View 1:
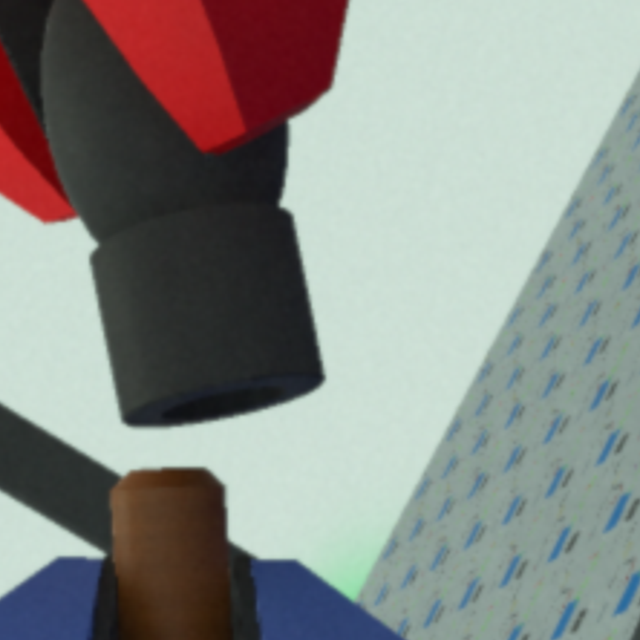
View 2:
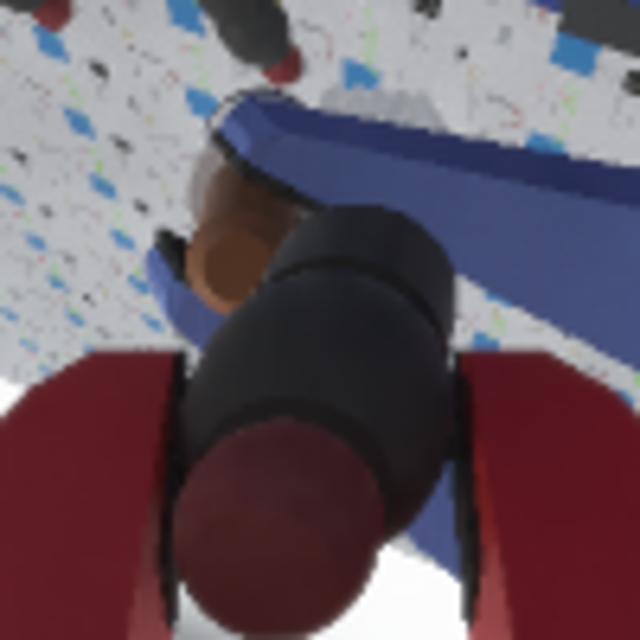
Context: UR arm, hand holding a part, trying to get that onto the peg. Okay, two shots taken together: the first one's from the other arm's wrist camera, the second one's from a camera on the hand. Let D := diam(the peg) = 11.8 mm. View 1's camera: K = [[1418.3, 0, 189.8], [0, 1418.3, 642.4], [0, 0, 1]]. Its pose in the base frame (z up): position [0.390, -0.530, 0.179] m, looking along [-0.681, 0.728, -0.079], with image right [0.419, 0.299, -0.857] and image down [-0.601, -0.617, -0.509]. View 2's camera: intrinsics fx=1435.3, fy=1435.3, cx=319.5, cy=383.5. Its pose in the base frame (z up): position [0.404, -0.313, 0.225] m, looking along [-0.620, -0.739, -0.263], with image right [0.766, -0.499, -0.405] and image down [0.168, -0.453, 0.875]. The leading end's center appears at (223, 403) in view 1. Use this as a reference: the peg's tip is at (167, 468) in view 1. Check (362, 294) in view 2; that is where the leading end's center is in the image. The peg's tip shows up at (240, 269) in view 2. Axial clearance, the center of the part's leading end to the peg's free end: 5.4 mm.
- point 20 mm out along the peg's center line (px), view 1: (157, 268)
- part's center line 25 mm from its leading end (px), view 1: (171, 142)
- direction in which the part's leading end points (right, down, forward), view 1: [0.19, 0.98, 0.00]
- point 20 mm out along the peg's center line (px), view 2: (228, 330)
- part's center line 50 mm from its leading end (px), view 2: (271, 552)
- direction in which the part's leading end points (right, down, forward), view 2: [0.16, -0.42, 0.89]
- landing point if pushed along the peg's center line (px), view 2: (361, 279)
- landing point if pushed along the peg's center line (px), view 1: (226, 462)
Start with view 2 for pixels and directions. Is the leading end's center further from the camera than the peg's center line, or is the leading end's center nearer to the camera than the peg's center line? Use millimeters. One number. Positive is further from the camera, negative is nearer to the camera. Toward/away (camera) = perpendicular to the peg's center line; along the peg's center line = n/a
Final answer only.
0
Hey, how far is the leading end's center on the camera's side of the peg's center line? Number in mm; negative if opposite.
0
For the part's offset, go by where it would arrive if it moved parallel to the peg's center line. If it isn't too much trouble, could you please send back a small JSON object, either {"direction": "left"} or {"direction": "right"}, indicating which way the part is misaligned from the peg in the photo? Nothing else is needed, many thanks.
{"direction": "right"}
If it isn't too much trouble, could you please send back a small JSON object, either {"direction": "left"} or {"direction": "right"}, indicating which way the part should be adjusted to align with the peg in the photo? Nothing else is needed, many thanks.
{"direction": "left"}
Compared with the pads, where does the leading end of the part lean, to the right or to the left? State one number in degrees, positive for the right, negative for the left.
9
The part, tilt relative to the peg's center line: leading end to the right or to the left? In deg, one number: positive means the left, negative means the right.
-9
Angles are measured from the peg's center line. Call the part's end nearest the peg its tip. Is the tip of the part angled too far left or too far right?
Too far right
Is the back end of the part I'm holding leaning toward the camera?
No.
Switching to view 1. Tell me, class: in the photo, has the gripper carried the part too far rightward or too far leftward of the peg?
It has carried it too far rightward.
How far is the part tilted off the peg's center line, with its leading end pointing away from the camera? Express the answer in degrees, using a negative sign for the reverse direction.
-5
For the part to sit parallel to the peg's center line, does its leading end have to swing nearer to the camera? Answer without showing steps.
no
